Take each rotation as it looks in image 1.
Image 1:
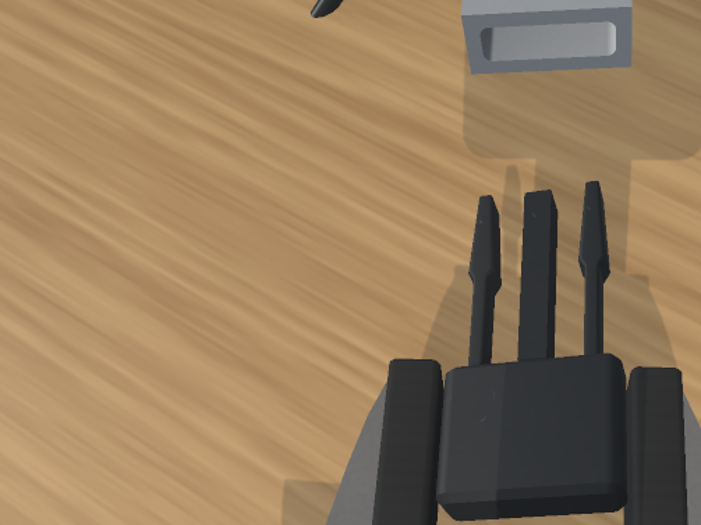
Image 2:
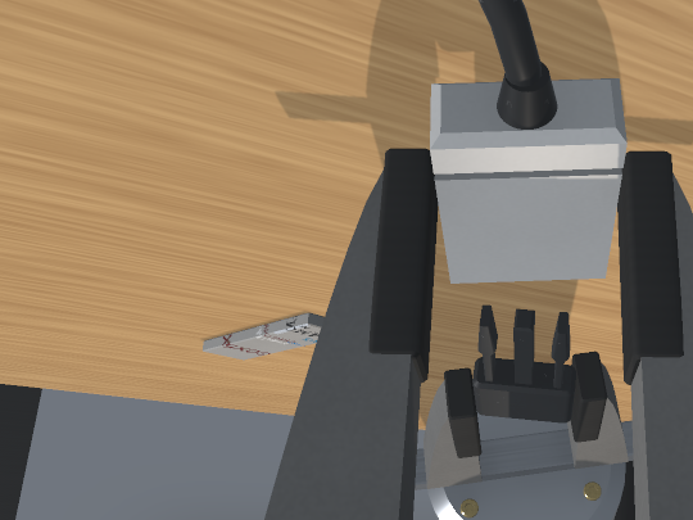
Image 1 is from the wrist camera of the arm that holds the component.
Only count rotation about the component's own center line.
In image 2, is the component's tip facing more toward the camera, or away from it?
Toward
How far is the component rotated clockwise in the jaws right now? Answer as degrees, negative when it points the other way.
-14
